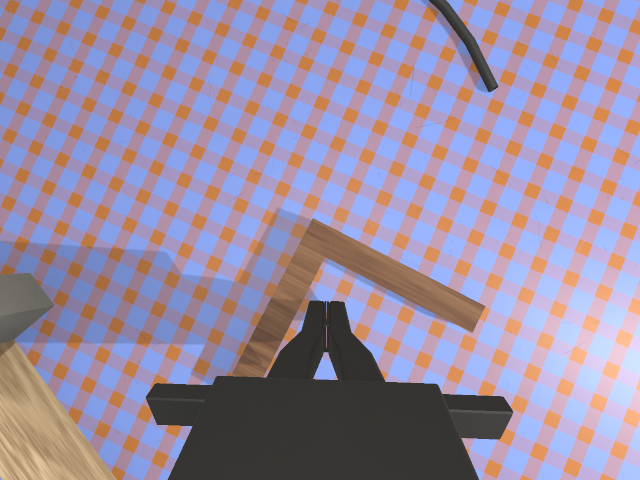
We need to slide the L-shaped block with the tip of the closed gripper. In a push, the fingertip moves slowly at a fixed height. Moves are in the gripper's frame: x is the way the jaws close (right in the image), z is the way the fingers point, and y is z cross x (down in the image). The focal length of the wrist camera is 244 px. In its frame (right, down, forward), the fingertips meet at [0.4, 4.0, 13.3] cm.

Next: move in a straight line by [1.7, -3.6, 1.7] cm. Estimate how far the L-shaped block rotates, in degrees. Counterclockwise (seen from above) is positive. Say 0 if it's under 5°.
0
